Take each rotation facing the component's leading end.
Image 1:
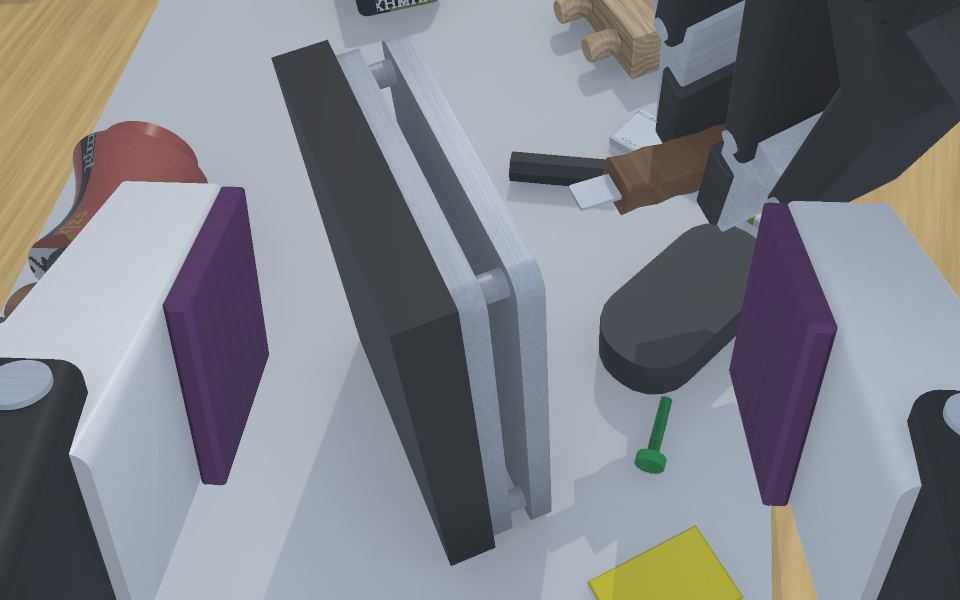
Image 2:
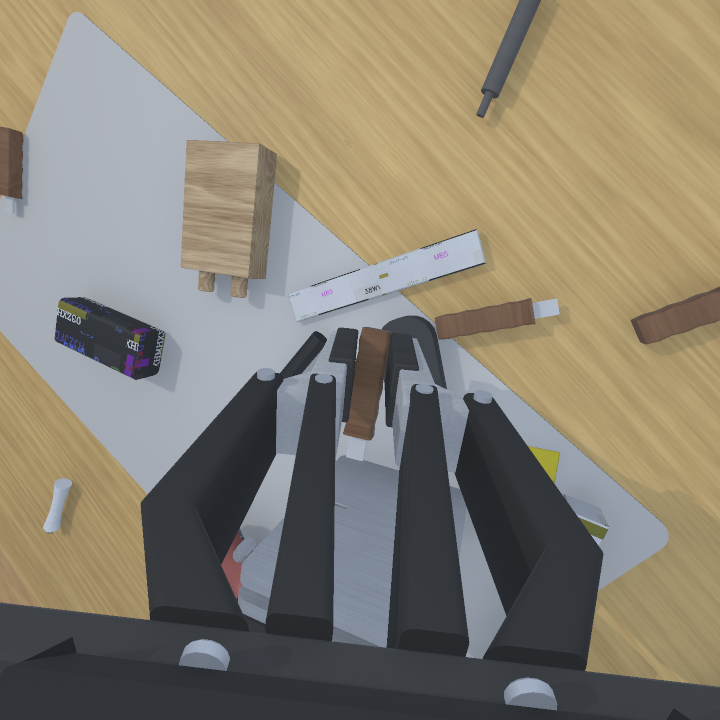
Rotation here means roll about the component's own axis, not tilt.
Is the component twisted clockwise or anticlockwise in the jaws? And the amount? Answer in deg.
12° anticlockwise
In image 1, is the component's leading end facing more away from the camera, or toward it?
Toward
